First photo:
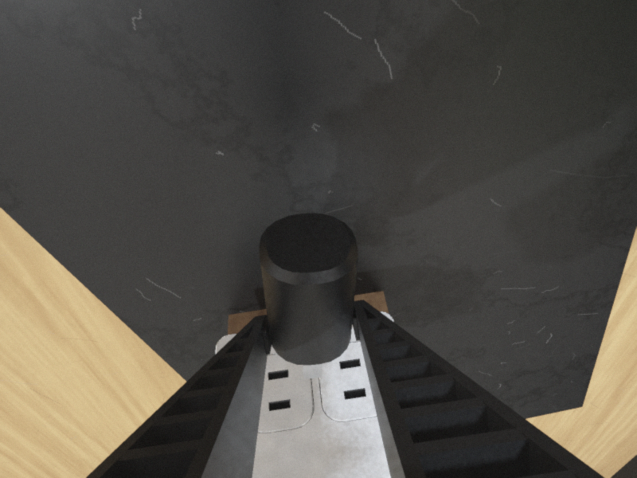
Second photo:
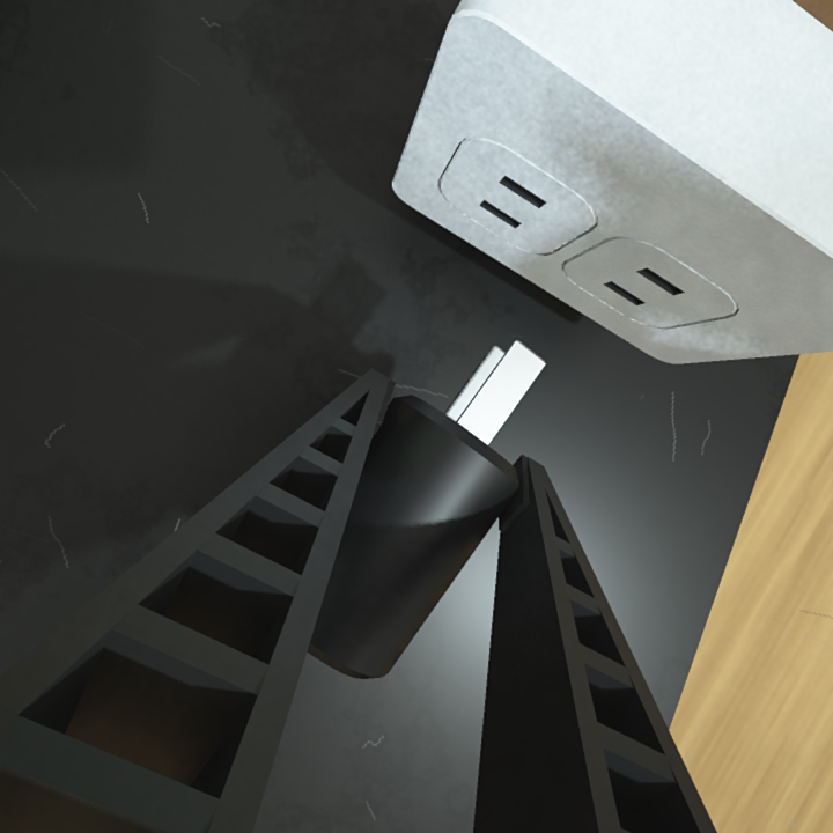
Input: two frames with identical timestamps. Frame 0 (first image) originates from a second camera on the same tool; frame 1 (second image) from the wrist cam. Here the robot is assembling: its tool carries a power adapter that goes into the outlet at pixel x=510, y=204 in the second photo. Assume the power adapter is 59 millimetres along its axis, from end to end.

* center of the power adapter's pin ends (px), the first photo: (310, 360)
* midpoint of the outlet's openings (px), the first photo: (352, 378)
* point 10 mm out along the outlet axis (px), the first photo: (350, 365)
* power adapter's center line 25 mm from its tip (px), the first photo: (309, 318)
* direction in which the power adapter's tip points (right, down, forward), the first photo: [0.00, 0.71, 0.70]
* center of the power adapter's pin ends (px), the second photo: (518, 352)
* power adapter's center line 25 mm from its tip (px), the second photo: (435, 468)
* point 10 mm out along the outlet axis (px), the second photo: (484, 252)
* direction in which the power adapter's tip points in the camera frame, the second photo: [0.58, -0.81, 0.05]
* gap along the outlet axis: 22.9 mm
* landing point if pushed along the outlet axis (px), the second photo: (579, 240)
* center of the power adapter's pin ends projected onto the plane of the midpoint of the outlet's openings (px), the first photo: (318, 390)
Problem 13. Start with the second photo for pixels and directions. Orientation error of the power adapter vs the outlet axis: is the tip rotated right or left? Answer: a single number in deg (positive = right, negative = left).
7.0
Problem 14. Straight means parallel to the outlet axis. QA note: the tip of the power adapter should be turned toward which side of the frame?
Left
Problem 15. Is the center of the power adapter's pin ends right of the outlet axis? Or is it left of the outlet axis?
right
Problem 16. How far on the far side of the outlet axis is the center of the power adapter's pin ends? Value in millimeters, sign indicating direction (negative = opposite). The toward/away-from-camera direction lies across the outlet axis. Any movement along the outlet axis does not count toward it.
-0.2
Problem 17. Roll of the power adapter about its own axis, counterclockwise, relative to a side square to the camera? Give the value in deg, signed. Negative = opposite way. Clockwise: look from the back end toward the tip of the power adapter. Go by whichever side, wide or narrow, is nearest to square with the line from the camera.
-13.2
